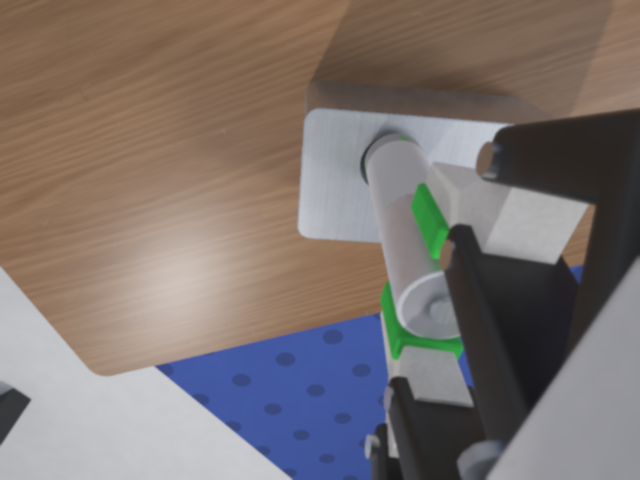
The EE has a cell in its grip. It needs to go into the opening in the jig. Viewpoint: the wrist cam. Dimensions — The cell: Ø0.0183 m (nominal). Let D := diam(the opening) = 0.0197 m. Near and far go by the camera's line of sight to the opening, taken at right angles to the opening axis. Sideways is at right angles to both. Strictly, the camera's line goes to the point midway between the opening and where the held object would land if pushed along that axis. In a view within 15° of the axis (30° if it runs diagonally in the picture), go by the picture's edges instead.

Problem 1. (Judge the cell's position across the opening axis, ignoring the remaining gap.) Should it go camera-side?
No.
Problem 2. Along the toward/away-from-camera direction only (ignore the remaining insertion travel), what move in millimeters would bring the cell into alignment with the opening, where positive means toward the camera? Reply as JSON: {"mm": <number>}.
{"mm": -1.5}
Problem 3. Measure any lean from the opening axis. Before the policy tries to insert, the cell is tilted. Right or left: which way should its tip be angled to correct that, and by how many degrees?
Left, 2 degrees
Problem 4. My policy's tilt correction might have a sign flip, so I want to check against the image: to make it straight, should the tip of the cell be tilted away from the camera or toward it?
The tip should be tilted away from the camera.
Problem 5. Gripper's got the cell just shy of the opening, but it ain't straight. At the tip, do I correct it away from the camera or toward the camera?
Away
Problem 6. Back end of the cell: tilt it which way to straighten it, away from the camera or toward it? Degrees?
Toward the camera, 3°
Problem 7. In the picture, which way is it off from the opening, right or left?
right
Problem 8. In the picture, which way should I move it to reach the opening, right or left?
left
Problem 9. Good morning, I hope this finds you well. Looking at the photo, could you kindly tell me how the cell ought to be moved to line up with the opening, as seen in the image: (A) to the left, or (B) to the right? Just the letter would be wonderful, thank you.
A
